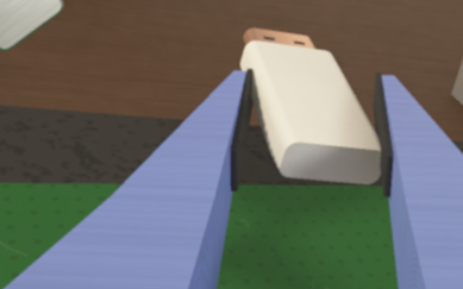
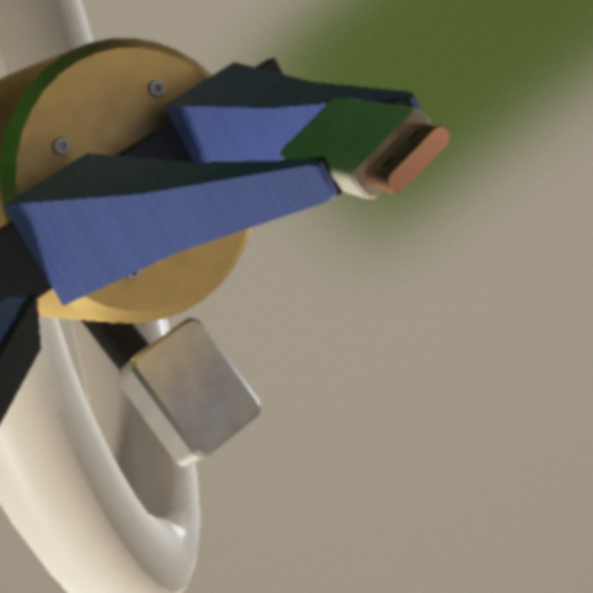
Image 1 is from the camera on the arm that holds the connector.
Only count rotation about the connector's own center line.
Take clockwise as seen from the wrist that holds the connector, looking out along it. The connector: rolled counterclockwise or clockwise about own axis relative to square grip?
clockwise
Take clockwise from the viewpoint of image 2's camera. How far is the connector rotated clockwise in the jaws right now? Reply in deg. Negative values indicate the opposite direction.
-15.3
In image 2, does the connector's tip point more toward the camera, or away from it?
toward
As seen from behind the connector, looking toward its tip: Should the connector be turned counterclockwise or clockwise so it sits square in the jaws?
counterclockwise
